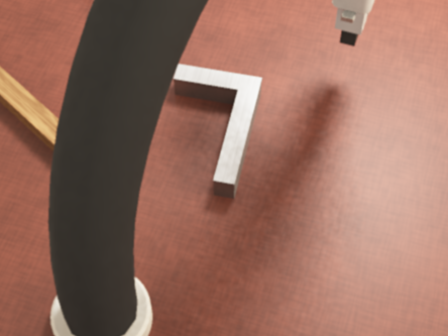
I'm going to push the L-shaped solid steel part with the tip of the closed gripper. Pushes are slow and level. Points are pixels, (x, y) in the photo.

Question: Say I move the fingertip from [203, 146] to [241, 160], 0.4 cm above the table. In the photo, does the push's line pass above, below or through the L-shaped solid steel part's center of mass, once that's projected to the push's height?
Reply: Below it

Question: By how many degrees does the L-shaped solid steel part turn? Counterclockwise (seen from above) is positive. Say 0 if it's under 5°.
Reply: 17
